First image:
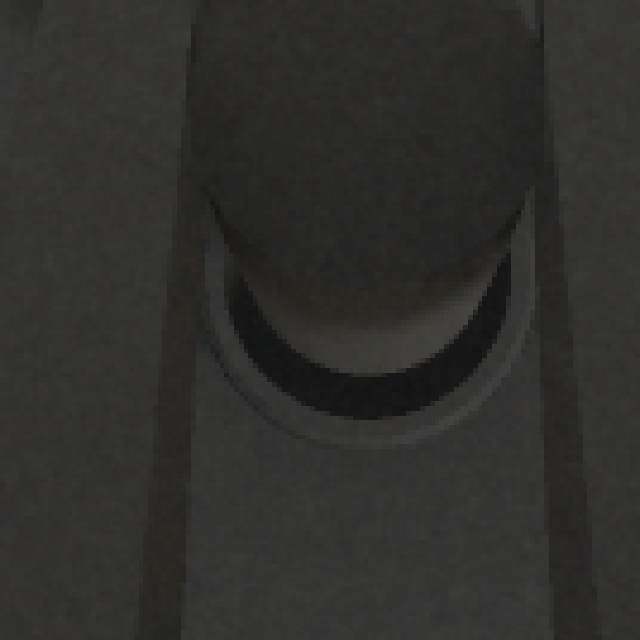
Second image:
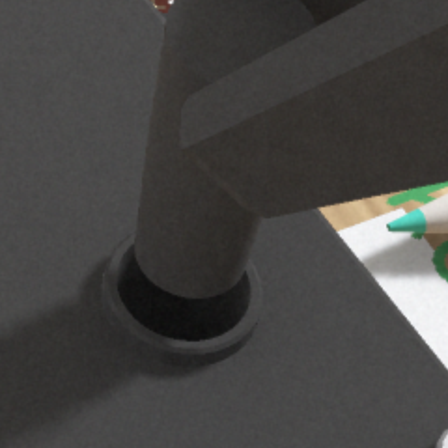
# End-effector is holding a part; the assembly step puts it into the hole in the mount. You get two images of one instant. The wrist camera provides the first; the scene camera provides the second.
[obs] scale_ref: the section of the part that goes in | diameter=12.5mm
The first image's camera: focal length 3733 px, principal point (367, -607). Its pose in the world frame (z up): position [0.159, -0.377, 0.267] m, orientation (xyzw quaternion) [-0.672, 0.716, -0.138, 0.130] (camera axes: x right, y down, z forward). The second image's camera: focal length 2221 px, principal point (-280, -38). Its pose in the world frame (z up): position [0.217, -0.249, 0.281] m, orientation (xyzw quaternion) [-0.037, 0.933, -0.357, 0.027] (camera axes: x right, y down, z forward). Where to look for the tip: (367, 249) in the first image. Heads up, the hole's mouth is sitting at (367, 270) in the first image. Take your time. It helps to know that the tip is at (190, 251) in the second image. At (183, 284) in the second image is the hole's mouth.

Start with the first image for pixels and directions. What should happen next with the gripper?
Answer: It's lined up and straight, so guide it straight in.
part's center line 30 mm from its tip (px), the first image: (367, 123)
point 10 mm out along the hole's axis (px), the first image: (367, 236)
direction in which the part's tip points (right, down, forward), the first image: [0.00, 0.37, 0.93]
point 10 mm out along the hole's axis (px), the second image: (196, 227)
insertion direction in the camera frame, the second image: [0.02, 0.67, 0.74]
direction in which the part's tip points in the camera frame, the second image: [0.02, 0.67, 0.74]
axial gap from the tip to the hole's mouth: 5.8 mm
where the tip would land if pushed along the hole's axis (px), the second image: (182, 284)
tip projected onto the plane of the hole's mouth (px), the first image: (367, 269)
